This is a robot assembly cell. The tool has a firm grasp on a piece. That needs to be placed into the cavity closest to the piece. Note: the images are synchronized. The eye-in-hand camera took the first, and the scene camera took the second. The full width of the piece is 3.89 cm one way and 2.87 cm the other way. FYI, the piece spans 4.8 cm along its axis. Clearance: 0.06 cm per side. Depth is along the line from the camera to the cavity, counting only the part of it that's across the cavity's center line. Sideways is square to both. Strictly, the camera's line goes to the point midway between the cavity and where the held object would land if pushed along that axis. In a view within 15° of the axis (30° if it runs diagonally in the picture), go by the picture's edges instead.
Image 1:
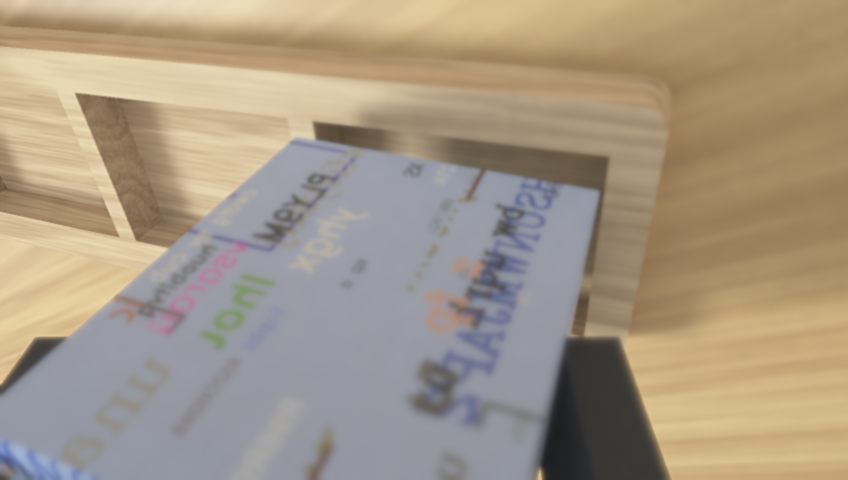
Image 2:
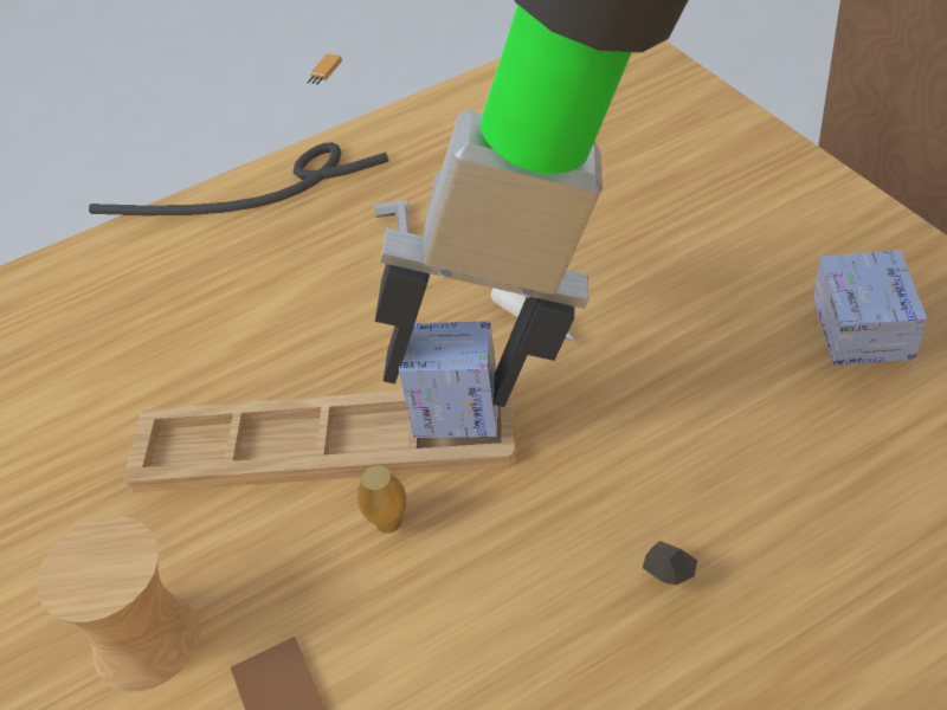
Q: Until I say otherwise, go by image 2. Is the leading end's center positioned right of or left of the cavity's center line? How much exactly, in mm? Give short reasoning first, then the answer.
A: Leading end at (456, 413), cavity at (458, 420)
Gap along the axis ≈ 5.3 mm
Pushed straight in, it lands at (458, 420)
Its miss has a component of 0.9 px left
Scale that way ≈ 2.1 px/mm
Offset = 0.9 / 2.1 = 0.4 mm
=> left, 0.4 mm

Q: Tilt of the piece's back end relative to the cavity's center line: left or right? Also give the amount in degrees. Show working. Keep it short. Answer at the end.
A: Leading end at (456, 413)
30 mm back along its center line: (449, 371)
If it were straight, that would be at (449, 371)
The difference has a component of 0.7 px right
At about 2.21 px/mm, that's 0.7 / 2.21 = 0.3 mm
Its back end leans asin(0.3 / 30) = 1° that way, so its leading end points left
=> right, 1°

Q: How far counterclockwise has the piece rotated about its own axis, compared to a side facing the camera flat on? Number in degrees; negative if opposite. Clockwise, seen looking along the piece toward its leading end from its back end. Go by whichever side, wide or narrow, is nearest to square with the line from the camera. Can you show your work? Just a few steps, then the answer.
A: Across its leading end, its midline runs from (416, 414) to (497, 413)
Square to the camera, that would run from (416, 420) to (497, 407)
So it's rolled about 11° clockwise
=> -11

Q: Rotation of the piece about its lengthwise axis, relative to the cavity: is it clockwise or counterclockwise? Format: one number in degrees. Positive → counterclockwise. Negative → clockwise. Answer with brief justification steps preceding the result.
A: Across its leading end, its midline runs from (416, 414) to (497, 413)
Matched to the cavity, that would run from (415, 416) to (497, 411)
So it's rolled about 3° clockwise
=> -3

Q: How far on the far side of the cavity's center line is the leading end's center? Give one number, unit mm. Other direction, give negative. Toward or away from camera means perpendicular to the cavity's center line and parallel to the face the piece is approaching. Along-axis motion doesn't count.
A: 0.1

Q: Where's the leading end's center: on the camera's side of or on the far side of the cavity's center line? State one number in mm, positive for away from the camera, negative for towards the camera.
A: 0.1

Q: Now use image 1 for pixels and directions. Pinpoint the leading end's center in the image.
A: (436, 252)

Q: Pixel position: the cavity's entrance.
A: (451, 232)

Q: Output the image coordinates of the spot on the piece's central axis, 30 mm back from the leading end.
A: (337, 429)

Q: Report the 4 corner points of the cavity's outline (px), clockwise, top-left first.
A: (312, 120), (609, 156), (584, 337), (341, 285)

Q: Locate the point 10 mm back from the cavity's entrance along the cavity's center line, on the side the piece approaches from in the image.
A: (427, 274)

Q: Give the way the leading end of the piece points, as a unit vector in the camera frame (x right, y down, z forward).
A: [0.34, -0.57, 0.75]

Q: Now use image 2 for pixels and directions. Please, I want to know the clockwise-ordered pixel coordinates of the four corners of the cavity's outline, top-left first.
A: (418, 400), (500, 394), (501, 442), (416, 448)

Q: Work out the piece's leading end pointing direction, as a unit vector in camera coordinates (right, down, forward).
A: [0.09, 0.67, 0.73]

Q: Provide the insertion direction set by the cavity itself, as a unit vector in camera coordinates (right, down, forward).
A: [0.11, 0.68, 0.73]

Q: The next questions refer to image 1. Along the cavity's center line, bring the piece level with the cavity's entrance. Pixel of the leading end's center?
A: (448, 231)

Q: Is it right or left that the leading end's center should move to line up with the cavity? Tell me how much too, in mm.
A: right, 0.4 mm
